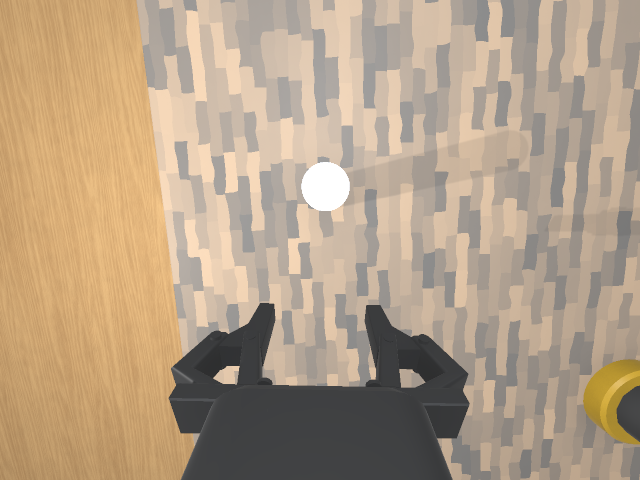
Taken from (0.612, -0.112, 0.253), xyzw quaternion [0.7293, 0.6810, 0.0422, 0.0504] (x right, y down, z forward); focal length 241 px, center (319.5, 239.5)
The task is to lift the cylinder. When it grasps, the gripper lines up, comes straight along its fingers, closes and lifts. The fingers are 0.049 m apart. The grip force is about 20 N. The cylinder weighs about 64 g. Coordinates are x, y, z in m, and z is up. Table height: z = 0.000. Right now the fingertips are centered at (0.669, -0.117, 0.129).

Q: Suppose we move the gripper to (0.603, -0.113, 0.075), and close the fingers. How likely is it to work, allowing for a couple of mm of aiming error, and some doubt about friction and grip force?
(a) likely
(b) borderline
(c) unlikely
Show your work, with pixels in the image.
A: Open fingertips: (286, 194) and (353, 195)
Their height above the table: 0.075 m
Way in: clear.
The fingers overlap it by 0.020 m from their tips.
Width at the pads: 0.031 m
Once gripped, the pads press on it about 5° from head-on.
Weight: about 64 g
Center of mass: (324, 191)
The pads can hold that.
Answer: a

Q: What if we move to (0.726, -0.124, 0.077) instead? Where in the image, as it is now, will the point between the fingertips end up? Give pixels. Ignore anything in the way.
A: (316, 354)

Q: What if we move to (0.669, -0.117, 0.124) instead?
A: (320, 309)

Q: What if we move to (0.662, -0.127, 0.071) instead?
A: (307, 273)

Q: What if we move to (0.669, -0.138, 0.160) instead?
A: (269, 348)

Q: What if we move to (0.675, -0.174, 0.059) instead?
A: (253, 288)

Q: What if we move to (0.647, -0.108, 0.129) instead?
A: (334, 272)

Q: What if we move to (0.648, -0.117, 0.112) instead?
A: (317, 267)

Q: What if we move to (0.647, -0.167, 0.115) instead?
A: (233, 273)
